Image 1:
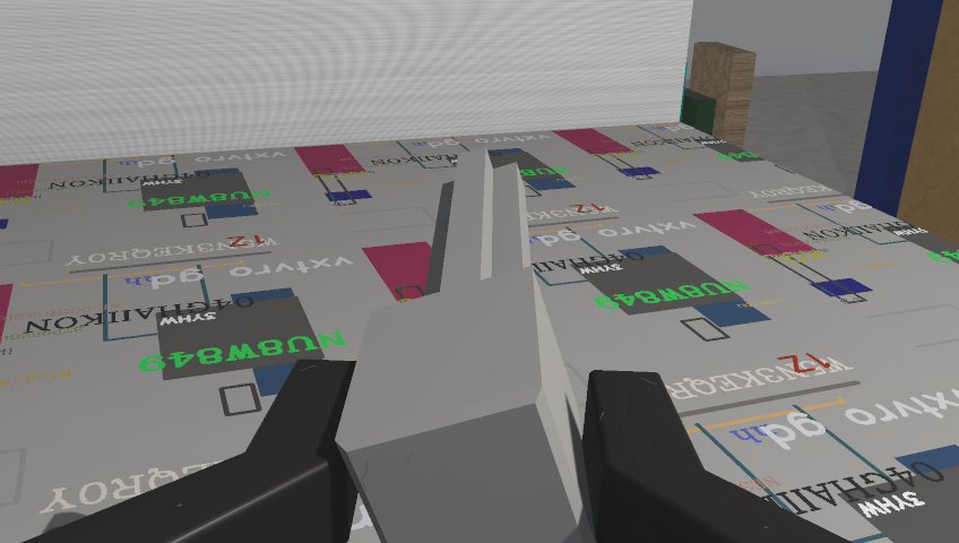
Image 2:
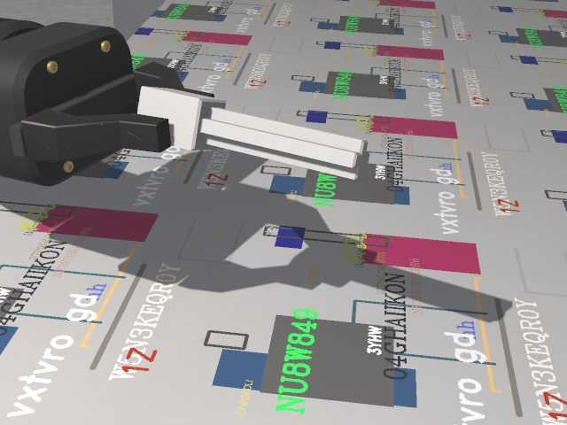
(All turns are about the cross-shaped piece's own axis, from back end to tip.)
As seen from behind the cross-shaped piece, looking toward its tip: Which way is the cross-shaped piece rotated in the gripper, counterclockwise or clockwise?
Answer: Counterclockwise

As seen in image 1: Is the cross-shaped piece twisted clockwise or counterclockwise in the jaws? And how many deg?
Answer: Counterclockwise, 20°

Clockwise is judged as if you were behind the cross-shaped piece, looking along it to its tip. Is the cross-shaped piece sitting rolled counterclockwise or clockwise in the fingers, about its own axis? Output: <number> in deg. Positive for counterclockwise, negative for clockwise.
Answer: 20
